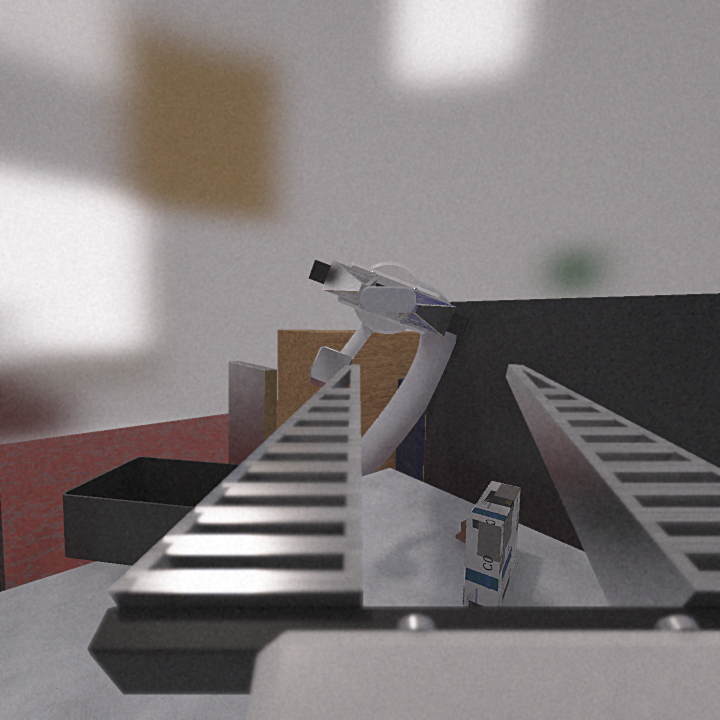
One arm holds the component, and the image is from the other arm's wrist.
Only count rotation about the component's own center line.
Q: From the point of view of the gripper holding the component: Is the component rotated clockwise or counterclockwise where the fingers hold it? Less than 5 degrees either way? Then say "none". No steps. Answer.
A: clockwise
